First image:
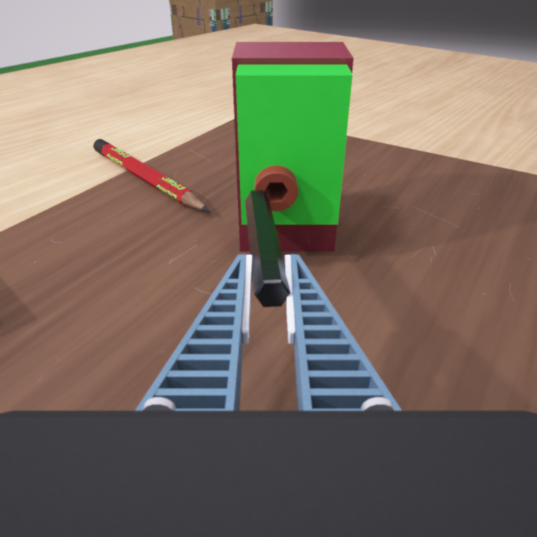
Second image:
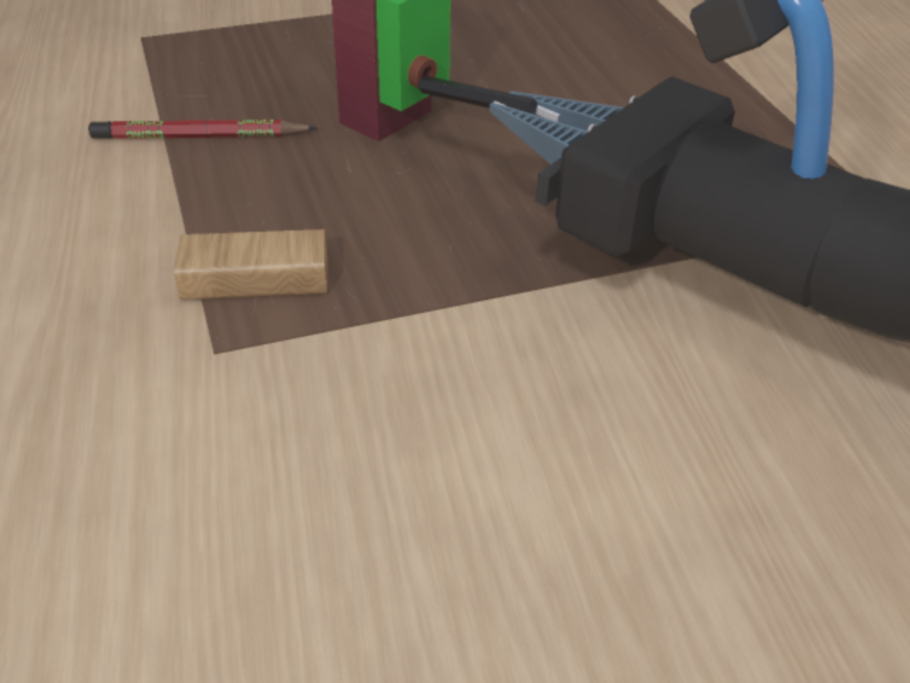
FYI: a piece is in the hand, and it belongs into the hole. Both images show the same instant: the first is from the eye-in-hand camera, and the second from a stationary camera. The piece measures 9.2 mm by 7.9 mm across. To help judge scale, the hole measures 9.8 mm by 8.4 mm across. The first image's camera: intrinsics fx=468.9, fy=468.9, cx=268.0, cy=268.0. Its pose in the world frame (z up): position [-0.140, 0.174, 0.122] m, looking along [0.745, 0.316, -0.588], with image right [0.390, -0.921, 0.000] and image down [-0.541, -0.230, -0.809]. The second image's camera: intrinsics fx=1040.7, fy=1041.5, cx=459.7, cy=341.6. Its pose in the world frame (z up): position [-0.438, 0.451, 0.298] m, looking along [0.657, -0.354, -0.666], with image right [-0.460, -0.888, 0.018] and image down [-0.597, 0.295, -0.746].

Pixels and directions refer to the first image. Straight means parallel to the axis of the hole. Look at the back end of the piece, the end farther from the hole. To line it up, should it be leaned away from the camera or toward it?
Away

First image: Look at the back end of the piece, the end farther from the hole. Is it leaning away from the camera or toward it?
Toward it

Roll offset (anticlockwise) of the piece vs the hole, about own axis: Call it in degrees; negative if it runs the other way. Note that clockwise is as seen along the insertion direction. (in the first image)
0

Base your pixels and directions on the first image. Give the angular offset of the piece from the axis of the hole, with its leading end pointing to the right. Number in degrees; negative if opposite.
-4

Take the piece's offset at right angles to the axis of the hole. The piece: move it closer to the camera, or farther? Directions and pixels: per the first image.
Closer

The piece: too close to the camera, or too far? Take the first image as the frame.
Too far
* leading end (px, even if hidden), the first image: (257, 200)
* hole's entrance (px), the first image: (276, 192)
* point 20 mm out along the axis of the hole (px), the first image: (276, 219)
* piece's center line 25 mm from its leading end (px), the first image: (261, 226)
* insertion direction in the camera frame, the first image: [0.00, -0.59, 0.81]
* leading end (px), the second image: (422, 84)
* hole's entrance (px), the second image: (427, 74)
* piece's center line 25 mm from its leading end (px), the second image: (461, 92)
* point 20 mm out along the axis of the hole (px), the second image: (456, 86)
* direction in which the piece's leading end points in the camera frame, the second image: [-0.81, -0.29, 0.50]
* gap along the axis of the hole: 3.0 mm
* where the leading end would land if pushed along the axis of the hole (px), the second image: (418, 82)
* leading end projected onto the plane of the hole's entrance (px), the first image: (257, 196)
